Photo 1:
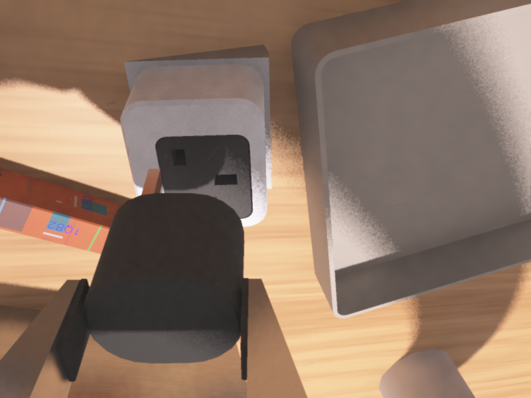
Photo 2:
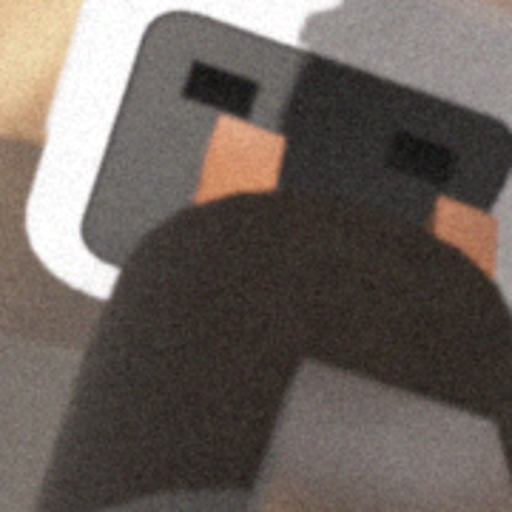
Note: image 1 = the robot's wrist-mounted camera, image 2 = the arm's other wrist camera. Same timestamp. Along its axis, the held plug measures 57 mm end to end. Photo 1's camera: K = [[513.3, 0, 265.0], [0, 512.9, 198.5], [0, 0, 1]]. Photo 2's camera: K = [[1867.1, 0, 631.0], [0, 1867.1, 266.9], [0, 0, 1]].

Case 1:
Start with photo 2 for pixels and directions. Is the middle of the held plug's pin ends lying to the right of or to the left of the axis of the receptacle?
right
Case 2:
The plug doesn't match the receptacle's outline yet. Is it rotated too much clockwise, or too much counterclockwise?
It's rotated too much clockwise.
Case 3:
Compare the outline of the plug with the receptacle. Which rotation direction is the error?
Clockwise
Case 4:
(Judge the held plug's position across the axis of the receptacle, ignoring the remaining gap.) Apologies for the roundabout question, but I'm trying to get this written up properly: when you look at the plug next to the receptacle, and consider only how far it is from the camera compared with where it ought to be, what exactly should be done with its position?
Move it farther from the camera
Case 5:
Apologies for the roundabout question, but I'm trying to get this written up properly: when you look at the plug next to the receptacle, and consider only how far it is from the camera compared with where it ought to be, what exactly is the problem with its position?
It's too close to the camera
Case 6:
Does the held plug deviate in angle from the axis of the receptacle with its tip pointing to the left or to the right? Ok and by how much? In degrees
0 deg
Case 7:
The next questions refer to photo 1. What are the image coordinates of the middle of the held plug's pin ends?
[185, 200]
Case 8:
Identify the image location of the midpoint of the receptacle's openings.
[206, 180]
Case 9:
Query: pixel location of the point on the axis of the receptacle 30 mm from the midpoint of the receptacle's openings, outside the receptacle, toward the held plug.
[200, 231]
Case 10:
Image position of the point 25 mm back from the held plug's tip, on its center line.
[177, 247]
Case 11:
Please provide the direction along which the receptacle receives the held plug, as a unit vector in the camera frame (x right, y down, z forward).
[-0.02, -0.61, 0.79]
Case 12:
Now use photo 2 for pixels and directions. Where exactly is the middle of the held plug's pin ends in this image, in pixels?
[321, 250]
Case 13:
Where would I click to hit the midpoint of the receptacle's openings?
[295, 193]
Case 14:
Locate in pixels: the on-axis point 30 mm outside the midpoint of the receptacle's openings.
[255, 377]
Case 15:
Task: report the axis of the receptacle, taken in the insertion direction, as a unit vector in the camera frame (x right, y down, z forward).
[-0.02, -0.61, 0.79]
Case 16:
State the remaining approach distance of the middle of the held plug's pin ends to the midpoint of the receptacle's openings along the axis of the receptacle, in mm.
16.0 mm
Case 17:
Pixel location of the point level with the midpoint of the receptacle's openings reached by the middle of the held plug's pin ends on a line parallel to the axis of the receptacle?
[339, 159]
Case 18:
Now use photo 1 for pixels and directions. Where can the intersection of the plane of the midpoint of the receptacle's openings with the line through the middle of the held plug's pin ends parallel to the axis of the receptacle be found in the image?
[190, 174]
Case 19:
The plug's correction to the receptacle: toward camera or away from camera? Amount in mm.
Away from camera, 1.4 mm.
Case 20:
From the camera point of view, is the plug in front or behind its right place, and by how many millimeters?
In front, 1.4 mm
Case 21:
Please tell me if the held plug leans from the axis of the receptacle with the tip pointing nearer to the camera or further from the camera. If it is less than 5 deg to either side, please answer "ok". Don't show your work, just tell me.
ok
